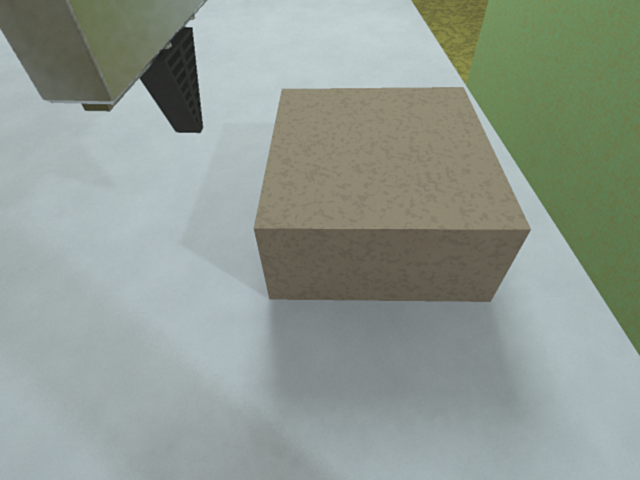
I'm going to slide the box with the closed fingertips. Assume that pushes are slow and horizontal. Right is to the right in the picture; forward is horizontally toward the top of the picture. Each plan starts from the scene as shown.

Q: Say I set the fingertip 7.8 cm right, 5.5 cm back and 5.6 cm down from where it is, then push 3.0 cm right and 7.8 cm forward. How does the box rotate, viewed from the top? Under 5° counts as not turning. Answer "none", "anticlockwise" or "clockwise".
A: none

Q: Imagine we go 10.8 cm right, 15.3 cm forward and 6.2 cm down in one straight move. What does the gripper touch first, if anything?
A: The box
